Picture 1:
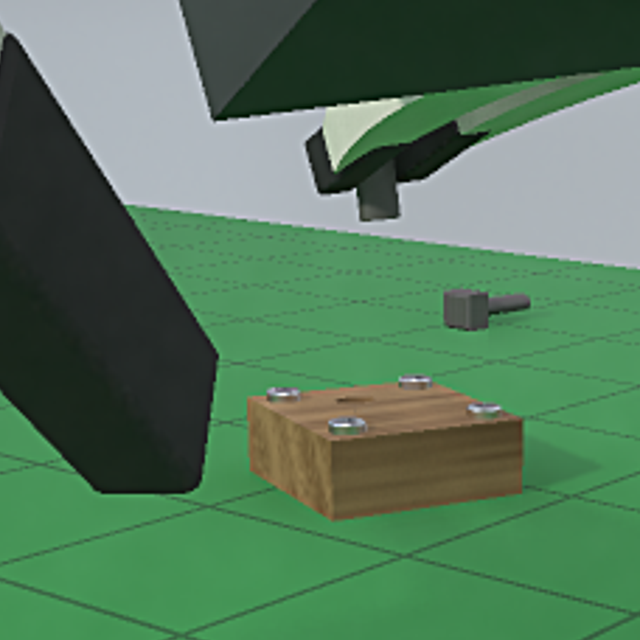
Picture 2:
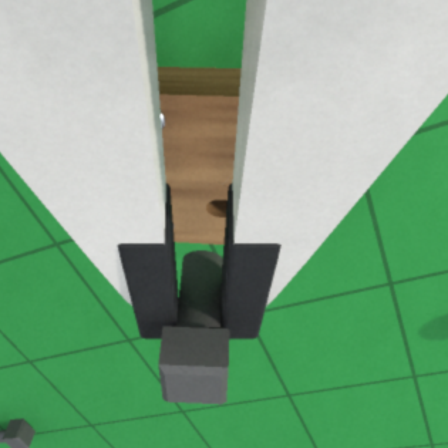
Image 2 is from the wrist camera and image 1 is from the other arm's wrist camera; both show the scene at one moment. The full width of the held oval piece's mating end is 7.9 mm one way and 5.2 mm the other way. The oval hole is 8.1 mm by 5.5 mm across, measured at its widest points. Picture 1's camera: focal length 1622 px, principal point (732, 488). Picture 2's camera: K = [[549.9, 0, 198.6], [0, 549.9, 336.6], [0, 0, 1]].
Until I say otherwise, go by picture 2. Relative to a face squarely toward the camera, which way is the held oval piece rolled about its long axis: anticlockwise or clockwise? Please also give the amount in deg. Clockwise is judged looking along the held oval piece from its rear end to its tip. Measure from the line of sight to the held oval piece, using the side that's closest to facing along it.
Anticlockwise, 3°
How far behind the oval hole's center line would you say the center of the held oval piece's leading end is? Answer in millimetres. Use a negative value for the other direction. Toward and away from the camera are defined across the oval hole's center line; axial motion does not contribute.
-14
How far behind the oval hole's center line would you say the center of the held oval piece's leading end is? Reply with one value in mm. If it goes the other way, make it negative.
-14
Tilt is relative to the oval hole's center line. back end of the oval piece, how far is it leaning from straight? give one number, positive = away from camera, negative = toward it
+6°
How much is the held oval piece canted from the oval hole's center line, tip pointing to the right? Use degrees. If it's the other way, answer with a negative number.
-5
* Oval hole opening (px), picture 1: (355, 399)
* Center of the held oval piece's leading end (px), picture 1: (380, 219)
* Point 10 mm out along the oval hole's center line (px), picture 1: (353, 350)
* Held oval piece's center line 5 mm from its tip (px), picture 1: (377, 192)
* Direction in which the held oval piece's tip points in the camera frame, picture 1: [0.08, 0.97, 0.22]
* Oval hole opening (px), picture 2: (221, 208)
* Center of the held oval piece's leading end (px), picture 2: (202, 259)
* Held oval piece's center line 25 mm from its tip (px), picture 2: (195, 366)
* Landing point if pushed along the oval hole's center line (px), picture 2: (222, 159)
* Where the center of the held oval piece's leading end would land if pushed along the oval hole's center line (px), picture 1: (383, 414)
